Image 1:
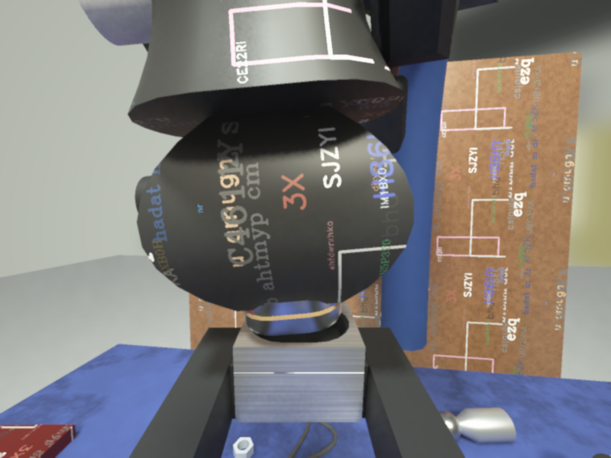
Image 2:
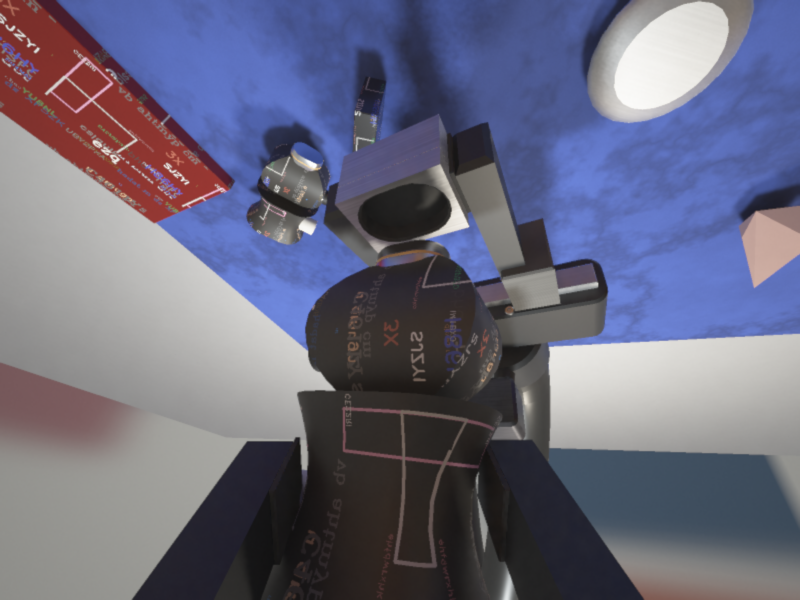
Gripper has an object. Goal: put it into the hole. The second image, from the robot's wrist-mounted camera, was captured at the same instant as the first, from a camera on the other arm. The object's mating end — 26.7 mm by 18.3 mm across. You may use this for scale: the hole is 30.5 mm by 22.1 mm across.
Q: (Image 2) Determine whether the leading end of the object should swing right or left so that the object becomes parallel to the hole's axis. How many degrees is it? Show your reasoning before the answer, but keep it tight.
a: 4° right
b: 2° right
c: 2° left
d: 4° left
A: Leading end at (413, 256)
50 mm back along its center line: (397, 401)
If it were straight, that would be at (410, 399)
The difference has a component of 12.5 px left
At about 3.5 px/mm, that's 12.5 / 3.5 = 3.6 mm
Its tail end leans asin(3.6 / 50) = 4° that way, so its leading end points right
Answer: d
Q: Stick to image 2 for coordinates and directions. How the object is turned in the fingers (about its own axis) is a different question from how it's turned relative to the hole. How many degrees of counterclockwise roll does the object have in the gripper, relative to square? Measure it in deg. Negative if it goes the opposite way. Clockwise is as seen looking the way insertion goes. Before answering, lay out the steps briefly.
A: Across its leading end, its midline runs from (383, 261) to (447, 250)
Square in the fingers, that would run from (378, 252) to (448, 259)
So it's rolled about 28° counterclockwise
Answer: 28
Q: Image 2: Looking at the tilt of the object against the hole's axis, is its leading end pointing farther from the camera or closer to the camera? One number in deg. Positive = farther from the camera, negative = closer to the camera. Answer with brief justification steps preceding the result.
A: If it were straight, the object would be seen about 53° from end-on
It's seen about 57° from end-on
Its tail end leans 57 - 53 = 4° farther from the camera, so its leading end points closer to the camera
Answer: -4
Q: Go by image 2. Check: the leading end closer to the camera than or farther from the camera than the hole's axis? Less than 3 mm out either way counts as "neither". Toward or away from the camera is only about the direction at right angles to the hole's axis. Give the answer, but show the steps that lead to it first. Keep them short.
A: Image 2: leading end at (413, 256), hole at (403, 215)
Image 1: leading end at (293, 315), hole at (299, 320)
Let g be the gap along the axis, d the offset away from image 2's camera, and s the offset to the right in image 2
s ≈ 3.8 mm
In image 2 it looks 13.7 mm out along the axis: 0.72 g + 0.69 d - 0.02 s = 13.7
In image 1 it looks 1.5 mm out along the axis: 0.87 g - 0.43 d - 0.22 s = 1.5
Solving: g = 8.3 mm, d = 11.3 mm
Answer: Farther
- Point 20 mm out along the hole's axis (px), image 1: (300, 262)
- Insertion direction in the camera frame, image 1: [-0.01, 0.99, 0.16]
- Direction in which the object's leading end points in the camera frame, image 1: [0.09, 0.98, 0.19]
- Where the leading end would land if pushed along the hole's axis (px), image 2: (414, 238)
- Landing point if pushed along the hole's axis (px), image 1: (293, 342)
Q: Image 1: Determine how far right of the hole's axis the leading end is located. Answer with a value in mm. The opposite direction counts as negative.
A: -1.9
